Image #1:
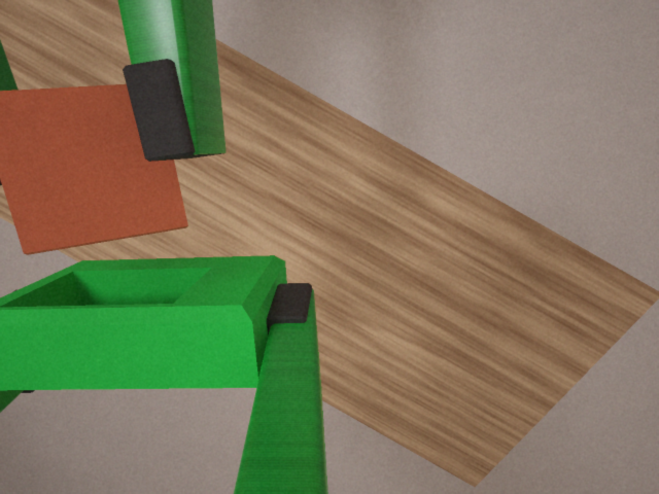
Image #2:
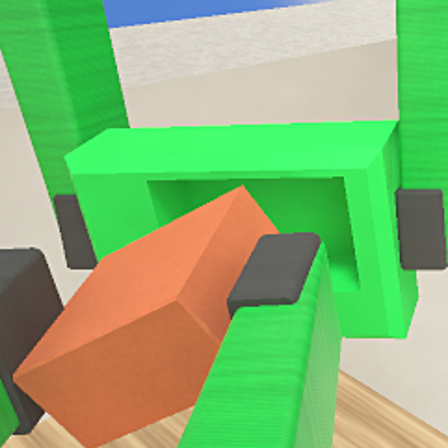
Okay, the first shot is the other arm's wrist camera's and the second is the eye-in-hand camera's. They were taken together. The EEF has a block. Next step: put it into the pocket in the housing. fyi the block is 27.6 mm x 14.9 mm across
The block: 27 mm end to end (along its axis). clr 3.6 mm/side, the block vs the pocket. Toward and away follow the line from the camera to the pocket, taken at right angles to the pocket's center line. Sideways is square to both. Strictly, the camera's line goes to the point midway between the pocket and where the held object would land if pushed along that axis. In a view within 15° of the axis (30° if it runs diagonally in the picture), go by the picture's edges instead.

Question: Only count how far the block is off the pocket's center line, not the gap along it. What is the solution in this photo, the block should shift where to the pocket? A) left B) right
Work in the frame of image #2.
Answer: B
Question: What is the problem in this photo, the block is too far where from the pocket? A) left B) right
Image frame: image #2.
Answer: A
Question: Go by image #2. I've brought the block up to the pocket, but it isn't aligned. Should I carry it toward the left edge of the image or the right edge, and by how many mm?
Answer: The right edge, 4.7 mm
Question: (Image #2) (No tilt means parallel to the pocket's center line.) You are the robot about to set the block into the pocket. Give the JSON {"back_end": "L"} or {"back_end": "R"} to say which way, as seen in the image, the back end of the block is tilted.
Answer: {"back_end": "R"}
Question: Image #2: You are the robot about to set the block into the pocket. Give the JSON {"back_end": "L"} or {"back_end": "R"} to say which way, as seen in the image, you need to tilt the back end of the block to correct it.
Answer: {"back_end": "L"}
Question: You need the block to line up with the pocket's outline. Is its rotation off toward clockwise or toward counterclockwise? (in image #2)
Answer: It's off toward counterclockwise.
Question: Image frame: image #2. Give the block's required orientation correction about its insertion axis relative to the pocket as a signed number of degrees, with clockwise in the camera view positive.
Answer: 24°
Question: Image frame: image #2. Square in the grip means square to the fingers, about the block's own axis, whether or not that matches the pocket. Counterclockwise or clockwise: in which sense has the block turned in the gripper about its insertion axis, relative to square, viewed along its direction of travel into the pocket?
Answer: Counterclockwise
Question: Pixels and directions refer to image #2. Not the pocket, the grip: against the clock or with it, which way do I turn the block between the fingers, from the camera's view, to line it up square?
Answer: with
